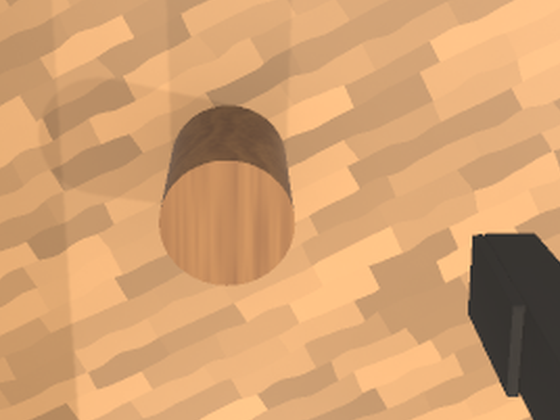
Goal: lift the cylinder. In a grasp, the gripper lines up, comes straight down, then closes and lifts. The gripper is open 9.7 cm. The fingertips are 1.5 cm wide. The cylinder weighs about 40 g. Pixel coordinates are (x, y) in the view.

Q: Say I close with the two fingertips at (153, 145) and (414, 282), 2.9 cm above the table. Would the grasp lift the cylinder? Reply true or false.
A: true
